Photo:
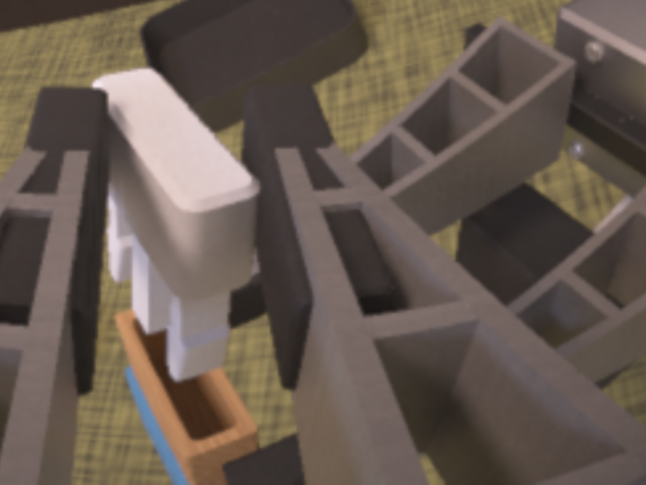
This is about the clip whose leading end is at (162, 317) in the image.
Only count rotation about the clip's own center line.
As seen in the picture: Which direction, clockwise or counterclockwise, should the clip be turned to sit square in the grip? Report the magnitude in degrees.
22 deg clockwise
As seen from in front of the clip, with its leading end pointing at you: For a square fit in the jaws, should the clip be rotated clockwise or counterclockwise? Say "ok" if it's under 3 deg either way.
counterclockwise
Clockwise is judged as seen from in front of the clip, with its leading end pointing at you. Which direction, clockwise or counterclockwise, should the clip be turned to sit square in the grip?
counterclockwise
